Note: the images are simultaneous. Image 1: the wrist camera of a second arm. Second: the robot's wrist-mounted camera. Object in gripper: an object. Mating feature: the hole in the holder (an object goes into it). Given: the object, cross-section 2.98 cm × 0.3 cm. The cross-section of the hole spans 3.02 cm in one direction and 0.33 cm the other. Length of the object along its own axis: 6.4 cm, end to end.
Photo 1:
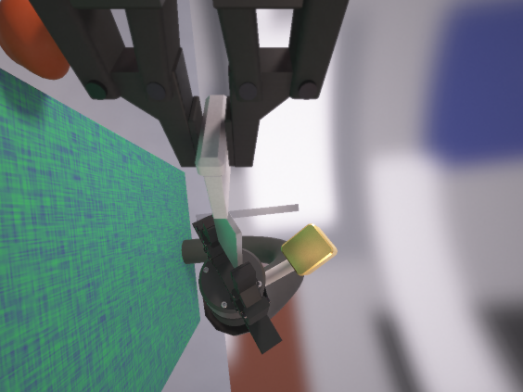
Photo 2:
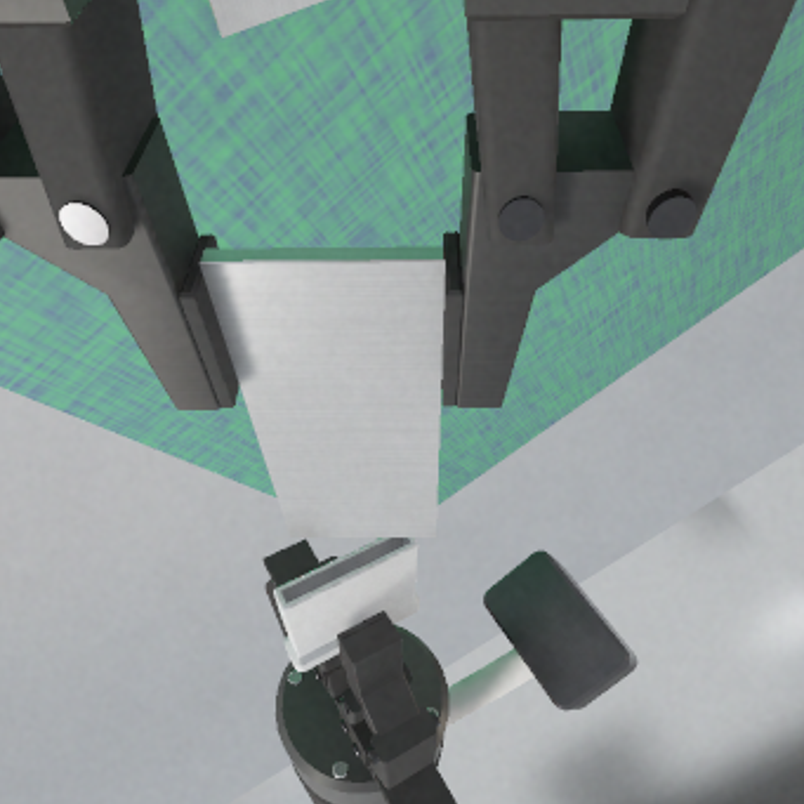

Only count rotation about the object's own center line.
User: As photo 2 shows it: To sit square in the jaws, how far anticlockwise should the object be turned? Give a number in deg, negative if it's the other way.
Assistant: 0.0
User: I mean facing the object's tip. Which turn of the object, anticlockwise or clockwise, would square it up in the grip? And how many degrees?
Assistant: 0.0 degrees
